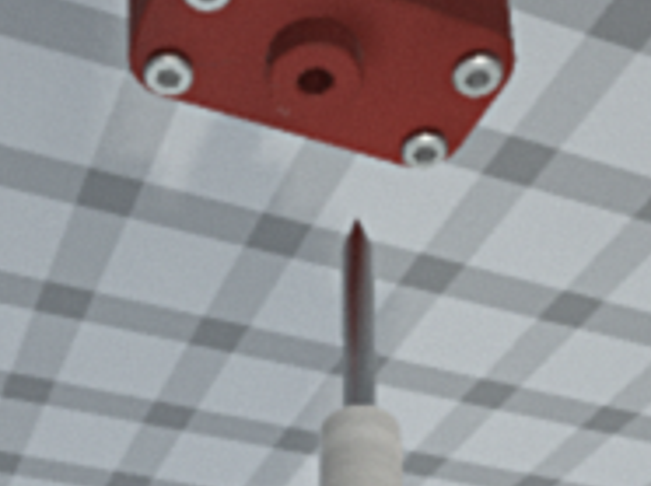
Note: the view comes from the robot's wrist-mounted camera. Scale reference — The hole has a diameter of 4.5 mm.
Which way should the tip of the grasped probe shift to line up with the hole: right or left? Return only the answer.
left
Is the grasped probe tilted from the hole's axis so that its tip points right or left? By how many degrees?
right, 2 deg
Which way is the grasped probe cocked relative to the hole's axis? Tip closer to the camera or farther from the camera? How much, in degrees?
farther, 14 deg
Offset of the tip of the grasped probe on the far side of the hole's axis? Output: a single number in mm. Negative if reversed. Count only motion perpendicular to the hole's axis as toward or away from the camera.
+7
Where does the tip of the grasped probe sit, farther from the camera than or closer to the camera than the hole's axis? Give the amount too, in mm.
farther, 7 mm
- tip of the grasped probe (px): (356, 220)
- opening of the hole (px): (315, 83)
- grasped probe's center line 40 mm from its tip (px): (360, 446)
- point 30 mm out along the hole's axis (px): (326, 278)
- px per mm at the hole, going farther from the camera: 6.1
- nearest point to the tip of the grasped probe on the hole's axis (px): (321, 186)
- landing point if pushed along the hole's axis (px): (350, 120)
